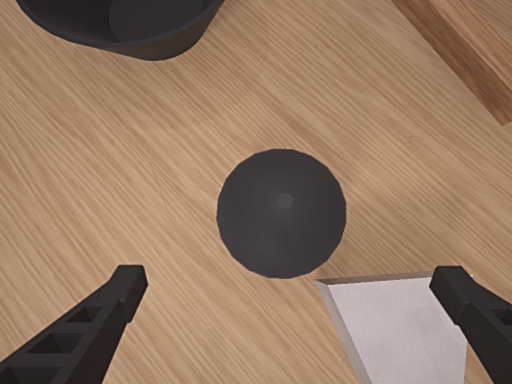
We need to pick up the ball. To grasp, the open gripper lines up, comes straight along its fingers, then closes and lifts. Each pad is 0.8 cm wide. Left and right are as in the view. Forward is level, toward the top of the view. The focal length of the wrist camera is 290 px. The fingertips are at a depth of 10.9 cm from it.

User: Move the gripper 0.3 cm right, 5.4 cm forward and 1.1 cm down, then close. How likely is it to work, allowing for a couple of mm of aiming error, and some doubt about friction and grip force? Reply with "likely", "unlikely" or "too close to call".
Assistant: unlikely

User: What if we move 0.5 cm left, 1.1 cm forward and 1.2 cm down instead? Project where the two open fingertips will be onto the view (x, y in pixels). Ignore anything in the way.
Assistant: (147, 246) and (399, 247)

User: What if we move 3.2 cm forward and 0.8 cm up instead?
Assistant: (145, 189) and (432, 188)

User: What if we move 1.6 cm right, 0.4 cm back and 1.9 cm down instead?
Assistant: (198, 281) and (443, 283)

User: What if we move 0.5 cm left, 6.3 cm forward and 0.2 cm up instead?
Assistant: (146, 119) and (402, 118)
